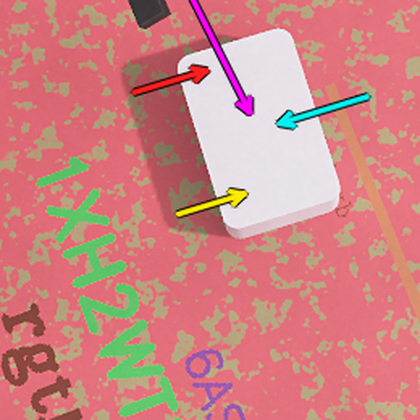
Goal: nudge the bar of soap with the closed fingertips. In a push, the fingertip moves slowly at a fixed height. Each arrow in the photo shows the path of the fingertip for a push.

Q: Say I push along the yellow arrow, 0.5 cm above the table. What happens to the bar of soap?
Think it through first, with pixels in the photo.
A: The push goes from (178, 214) to (244, 194).
In the photo, it goes mostly right.
The center of mass is at (259, 134).
The push's line passes below the center of mass.
Pushing right, below the center of mass, turns it counterclockwise.
Answer: It slides, and turns counterclockwise by about 20° (seen from above).
